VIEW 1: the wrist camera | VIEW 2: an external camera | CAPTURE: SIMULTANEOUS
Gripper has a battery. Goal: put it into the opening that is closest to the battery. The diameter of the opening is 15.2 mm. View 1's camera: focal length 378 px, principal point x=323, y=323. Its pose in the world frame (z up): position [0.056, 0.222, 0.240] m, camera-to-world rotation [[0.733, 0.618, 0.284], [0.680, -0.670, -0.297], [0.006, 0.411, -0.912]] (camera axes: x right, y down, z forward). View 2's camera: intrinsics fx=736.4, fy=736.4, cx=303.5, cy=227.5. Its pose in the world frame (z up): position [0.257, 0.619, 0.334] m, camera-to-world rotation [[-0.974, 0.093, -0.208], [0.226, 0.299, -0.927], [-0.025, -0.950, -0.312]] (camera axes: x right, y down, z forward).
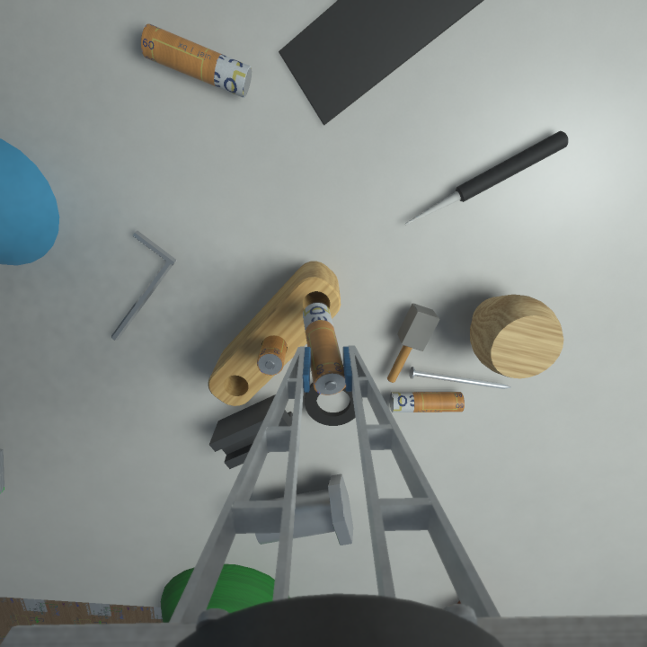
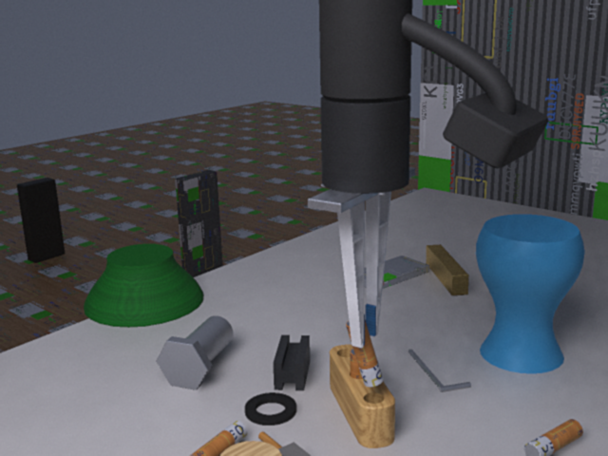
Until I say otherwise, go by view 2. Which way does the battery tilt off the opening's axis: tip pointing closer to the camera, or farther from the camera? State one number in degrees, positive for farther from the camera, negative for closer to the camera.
0
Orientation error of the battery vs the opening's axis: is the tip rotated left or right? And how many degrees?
16° right
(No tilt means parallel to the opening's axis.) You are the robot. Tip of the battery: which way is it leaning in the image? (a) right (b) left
a
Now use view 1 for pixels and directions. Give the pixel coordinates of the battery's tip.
x=316, y=313
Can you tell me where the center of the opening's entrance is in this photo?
x=316, y=304
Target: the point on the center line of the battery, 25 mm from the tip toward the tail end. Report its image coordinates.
x=322, y=345
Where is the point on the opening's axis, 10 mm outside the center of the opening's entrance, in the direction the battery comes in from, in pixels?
x=316, y=311
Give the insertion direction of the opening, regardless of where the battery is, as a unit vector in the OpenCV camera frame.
[-0.01, -0.41, 0.91]
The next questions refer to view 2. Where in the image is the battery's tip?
x=373, y=381
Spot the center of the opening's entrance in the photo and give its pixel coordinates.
x=373, y=398
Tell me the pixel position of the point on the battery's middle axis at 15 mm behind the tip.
x=368, y=364
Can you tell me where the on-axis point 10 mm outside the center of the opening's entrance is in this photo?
x=373, y=386
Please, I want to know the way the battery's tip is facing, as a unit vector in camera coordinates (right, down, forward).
[0.29, 0.92, 0.27]
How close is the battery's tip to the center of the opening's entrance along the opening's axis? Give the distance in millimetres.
13.5 mm
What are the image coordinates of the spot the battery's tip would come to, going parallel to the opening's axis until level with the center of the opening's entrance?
x=373, y=398
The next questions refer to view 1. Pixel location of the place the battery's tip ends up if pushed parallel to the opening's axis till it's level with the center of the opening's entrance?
x=316, y=304
